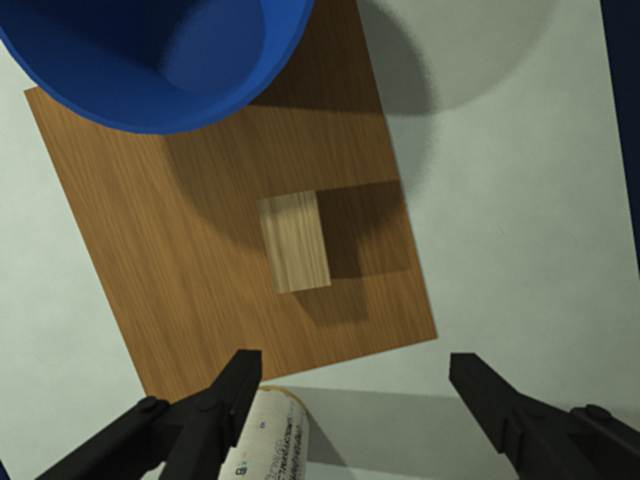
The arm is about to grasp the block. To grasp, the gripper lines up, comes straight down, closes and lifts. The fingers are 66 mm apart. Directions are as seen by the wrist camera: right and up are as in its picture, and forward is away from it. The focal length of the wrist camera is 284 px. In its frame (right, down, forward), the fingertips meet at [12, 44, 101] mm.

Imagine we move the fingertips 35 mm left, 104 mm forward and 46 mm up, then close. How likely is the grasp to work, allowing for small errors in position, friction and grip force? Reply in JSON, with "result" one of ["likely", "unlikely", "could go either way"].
{"result": "likely"}
